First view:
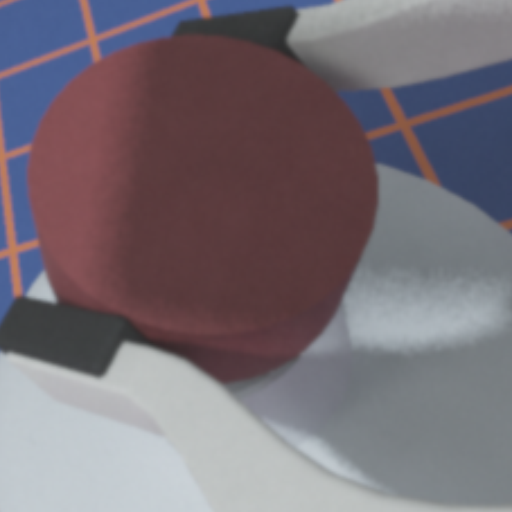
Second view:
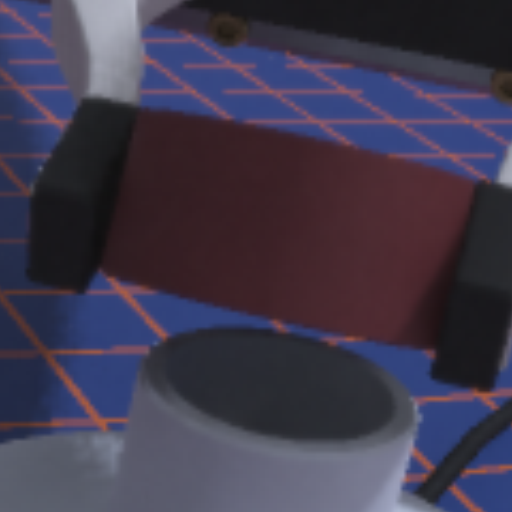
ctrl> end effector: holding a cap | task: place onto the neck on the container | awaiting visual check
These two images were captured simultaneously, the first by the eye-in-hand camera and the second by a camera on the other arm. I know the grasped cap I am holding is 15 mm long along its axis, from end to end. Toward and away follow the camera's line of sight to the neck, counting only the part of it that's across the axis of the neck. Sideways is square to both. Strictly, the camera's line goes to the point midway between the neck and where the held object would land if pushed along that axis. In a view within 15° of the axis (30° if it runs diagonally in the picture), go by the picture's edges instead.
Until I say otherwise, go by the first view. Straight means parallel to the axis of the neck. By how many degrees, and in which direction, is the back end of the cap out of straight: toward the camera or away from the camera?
15°, toward the camera

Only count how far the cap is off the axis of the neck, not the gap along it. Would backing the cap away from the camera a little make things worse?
Yes

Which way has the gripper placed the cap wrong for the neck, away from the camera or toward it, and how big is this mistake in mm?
Away from the camera, 1.6 mm.

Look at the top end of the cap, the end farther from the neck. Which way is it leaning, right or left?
Right

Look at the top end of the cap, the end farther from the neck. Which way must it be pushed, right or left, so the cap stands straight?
Left

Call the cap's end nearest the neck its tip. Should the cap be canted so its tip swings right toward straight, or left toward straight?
Right

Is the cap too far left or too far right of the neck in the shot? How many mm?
Right, 2.1 mm

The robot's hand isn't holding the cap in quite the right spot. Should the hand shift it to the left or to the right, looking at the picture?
It should shift it to the left.
